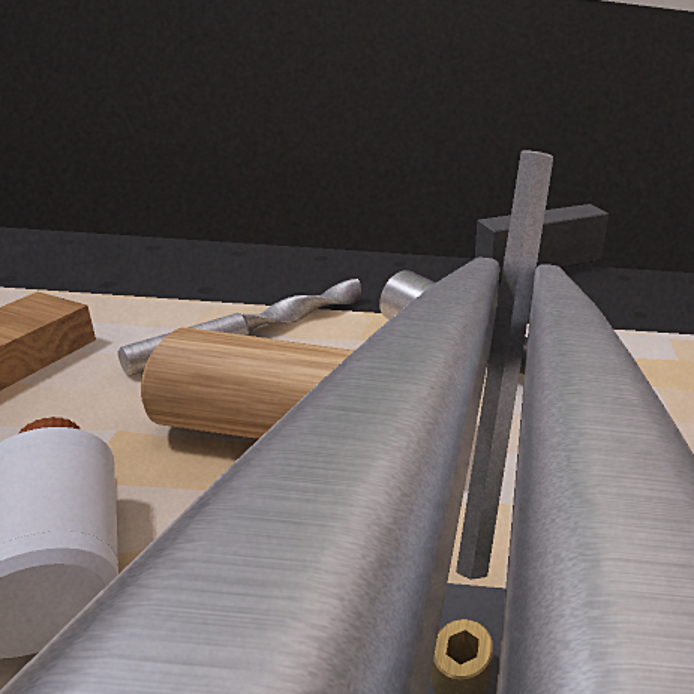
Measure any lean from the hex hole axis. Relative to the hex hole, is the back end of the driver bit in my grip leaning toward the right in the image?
Yes
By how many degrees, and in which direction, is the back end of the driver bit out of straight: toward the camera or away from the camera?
23°, away from the camera
